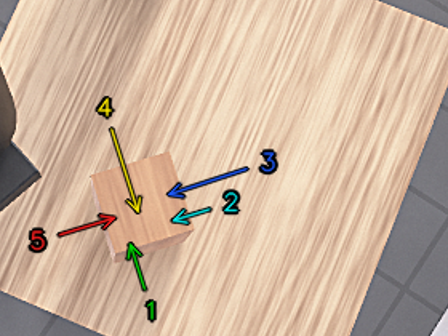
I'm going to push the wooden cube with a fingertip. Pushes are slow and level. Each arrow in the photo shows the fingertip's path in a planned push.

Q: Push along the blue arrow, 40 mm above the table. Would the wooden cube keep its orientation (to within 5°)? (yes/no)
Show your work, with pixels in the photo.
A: The push goes from (246, 168) to (169, 194).
In the photo, it goes mostly left.
The center of mass is at (140, 210). Projected to the push's height, it's at (141, 204).
The push's line passes through the center of mass.
Pushing left, through the center of mass, slides it with almost no turn.
Answer: yes
